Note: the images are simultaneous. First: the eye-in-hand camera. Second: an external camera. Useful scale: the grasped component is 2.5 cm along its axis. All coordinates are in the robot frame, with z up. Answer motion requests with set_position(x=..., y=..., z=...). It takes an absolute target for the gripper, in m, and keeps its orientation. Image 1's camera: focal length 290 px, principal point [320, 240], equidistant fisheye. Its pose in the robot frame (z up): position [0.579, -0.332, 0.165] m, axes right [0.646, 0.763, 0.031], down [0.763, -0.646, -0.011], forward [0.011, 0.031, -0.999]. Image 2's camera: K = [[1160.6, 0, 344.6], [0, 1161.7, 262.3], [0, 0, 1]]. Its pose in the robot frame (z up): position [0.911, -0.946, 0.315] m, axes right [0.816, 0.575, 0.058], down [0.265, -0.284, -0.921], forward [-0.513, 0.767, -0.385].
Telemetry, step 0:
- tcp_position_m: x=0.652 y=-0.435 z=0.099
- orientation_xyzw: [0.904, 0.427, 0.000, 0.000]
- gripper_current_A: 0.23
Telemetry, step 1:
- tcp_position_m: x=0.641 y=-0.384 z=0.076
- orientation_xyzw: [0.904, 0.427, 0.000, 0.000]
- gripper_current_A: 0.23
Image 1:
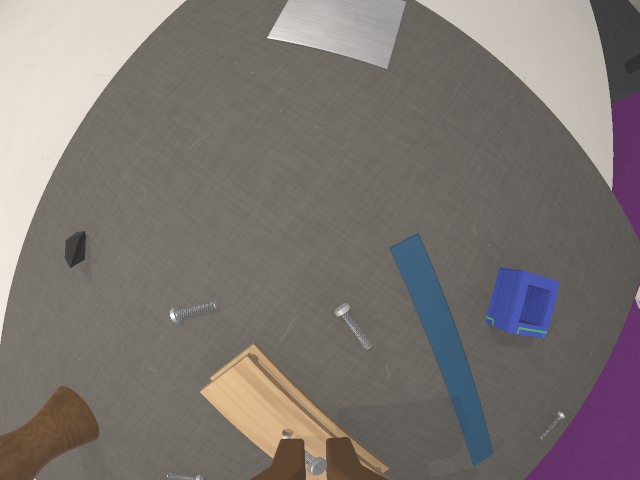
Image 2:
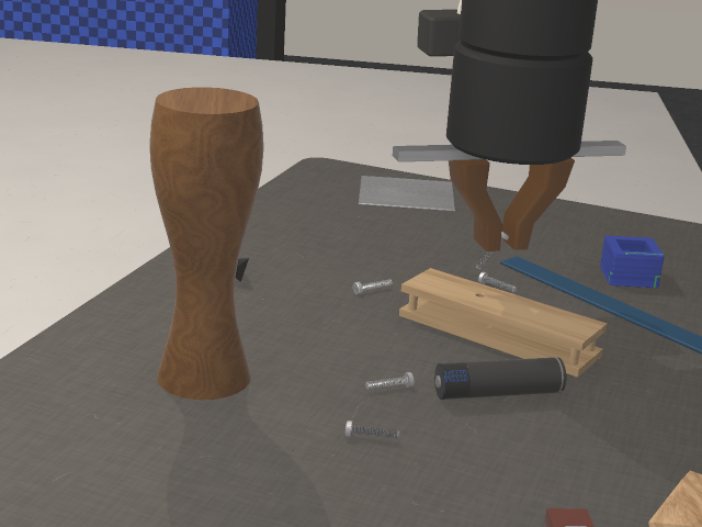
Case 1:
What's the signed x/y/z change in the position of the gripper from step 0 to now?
x=-0.011 y=0.051 z=-0.023
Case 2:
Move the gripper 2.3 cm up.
set_position(x=0.641, y=-0.384, z=0.099)
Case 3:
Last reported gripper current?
0.23 A
